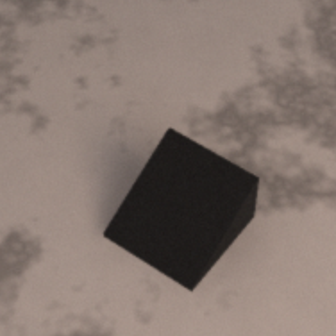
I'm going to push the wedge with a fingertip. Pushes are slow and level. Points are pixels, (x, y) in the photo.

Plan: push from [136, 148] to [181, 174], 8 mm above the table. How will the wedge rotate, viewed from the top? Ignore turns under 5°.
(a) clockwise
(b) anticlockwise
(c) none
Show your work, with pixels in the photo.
In the photo, it goes mostly right.
The center of mass is at [189, 203]. Projected to the push's height, it's at [189, 208].
The push's line passes above the center of mass.
Pushing right, above the center of mass, turns it clockwise.
Answer: a
